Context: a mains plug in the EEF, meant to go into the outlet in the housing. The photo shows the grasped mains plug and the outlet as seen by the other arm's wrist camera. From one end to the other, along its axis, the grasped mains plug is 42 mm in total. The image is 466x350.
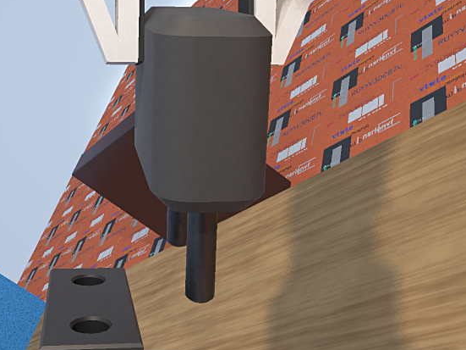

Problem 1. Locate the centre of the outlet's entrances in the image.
(89, 300)
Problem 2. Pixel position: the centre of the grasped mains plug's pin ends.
(188, 267)
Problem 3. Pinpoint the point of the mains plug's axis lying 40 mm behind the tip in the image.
(196, 21)
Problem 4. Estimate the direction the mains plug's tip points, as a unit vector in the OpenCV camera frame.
[-0.02, 0.99, 0.15]
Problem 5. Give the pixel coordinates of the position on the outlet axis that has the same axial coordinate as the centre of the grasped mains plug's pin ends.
(89, 274)
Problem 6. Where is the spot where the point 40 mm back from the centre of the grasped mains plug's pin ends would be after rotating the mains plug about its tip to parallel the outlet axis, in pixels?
(191, 21)
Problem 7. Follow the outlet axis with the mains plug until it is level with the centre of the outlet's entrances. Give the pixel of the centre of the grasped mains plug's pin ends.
(187, 291)
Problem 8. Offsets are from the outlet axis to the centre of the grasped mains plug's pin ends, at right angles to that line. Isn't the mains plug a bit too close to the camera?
No
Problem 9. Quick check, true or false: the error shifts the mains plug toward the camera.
False
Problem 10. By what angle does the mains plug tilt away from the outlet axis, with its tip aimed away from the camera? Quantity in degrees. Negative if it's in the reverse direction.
8.9
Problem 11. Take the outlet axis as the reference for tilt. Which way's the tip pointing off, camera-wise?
Away from the camera.
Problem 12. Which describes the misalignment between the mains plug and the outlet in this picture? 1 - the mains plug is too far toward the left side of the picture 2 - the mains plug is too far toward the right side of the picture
2
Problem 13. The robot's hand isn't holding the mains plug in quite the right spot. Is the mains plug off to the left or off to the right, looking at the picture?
It's off to the right.
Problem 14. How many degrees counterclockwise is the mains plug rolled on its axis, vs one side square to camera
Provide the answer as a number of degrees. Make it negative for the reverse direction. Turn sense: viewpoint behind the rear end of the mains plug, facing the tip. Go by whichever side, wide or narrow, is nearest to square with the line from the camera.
11.1
